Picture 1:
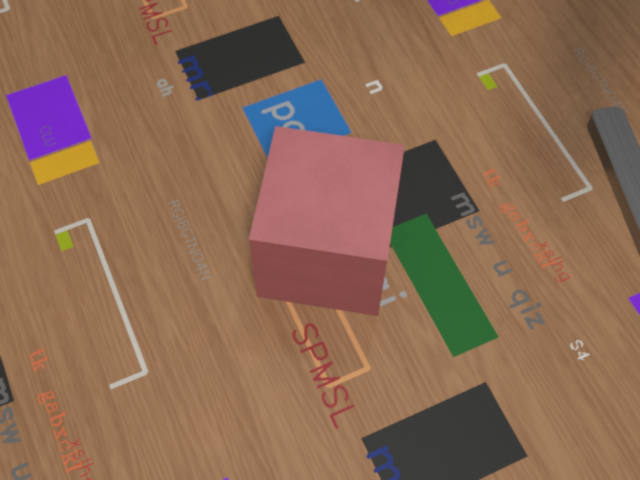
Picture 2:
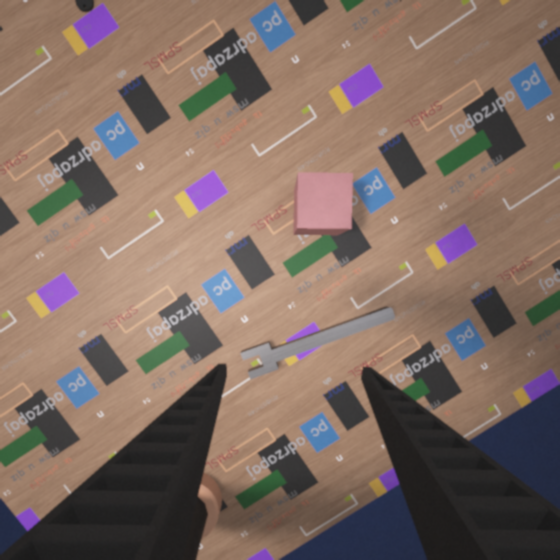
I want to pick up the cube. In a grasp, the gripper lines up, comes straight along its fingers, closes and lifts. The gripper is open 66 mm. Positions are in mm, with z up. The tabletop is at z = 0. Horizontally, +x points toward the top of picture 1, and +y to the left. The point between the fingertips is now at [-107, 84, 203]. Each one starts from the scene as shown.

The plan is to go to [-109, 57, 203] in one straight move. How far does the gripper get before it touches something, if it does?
All the way

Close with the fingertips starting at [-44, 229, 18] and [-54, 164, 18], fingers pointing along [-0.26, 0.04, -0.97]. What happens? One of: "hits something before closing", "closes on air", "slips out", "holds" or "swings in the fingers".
holds

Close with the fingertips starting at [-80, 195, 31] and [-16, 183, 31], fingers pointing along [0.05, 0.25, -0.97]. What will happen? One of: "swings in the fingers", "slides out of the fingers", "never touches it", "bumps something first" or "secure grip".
secure grip

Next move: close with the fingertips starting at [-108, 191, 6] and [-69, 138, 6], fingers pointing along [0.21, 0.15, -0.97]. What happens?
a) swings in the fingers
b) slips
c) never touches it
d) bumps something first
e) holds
c

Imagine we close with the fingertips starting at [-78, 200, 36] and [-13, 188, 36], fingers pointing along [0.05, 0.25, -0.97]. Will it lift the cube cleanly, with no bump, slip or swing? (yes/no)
yes

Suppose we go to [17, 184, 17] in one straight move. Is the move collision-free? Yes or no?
No

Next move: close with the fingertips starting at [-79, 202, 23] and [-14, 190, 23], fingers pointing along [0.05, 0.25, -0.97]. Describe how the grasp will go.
It's held firmly, and lifts cleanly.

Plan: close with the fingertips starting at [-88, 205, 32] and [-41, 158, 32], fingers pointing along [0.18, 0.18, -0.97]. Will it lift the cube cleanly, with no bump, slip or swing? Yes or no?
No

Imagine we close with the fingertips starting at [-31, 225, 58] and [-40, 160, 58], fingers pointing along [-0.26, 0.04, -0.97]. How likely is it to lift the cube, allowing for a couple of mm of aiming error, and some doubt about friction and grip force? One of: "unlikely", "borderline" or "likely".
borderline

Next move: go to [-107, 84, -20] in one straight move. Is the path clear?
No

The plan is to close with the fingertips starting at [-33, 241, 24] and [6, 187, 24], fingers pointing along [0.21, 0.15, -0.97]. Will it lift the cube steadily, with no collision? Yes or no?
No

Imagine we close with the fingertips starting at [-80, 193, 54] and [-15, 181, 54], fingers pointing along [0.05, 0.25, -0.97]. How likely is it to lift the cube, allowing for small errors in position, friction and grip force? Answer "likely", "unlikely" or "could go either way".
likely

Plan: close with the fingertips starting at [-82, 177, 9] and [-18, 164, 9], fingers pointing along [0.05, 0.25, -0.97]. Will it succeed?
Yes

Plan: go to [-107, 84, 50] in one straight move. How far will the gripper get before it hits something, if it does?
All the way
